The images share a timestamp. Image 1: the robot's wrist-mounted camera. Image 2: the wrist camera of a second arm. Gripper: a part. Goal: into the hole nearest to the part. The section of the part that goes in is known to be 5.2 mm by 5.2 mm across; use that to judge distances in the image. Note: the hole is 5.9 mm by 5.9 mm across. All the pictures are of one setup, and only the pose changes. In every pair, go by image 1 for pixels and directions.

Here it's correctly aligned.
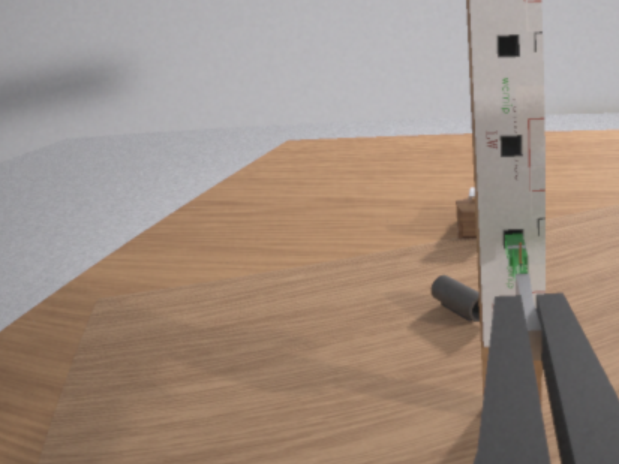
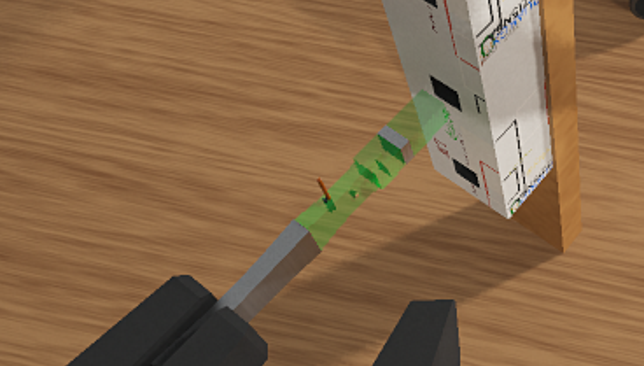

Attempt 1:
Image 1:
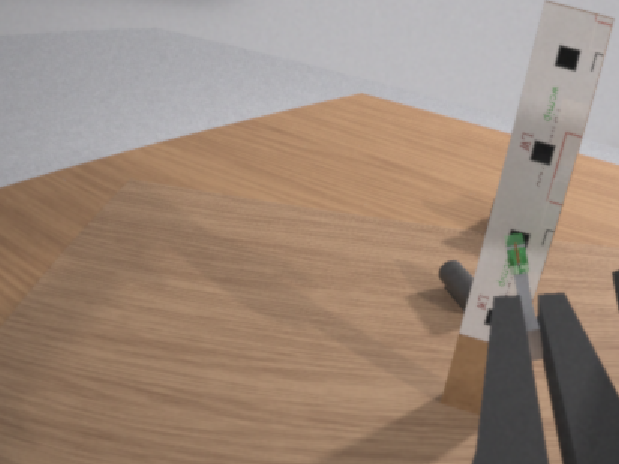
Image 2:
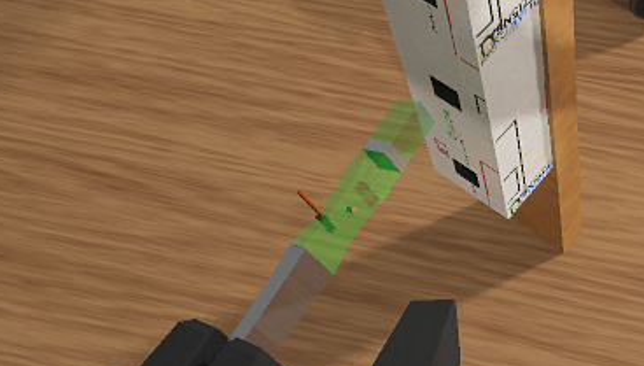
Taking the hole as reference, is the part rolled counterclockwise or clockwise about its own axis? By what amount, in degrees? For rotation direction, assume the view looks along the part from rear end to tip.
24° counterclockwise

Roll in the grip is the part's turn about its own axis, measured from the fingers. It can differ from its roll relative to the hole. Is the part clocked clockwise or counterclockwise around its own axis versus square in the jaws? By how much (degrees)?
8° counterclockwise

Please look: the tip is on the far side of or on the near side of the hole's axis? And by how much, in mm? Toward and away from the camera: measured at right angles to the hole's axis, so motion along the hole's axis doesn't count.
1.5 mm to the near side

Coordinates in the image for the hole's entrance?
(517, 240)

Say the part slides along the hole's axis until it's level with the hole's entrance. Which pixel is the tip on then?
(516, 235)

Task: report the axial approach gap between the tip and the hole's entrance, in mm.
6.0

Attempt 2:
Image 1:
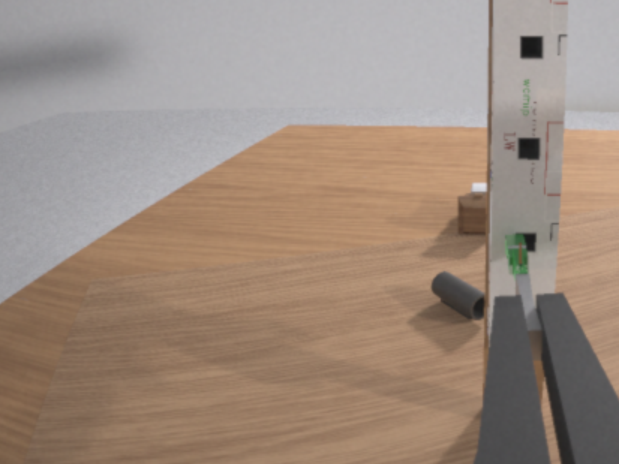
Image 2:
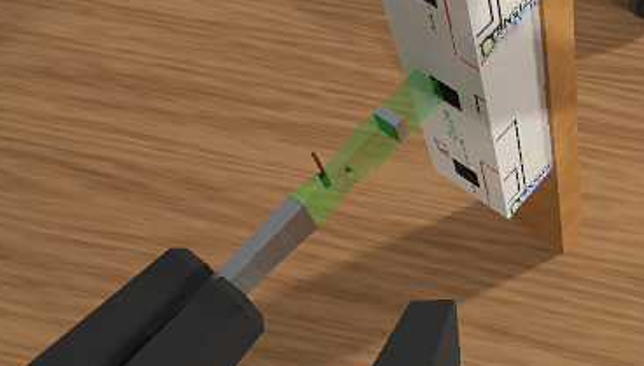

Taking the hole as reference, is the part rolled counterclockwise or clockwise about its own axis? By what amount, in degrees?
3° counterclockwise

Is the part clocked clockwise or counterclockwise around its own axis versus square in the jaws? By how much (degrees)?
0°

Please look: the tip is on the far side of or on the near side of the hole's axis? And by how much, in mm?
0.8 mm to the near side

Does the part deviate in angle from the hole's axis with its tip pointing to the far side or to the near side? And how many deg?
1° to the far side

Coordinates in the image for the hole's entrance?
(525, 242)

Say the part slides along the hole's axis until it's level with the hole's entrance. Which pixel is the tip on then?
(514, 242)

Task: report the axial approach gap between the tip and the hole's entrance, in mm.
0.2
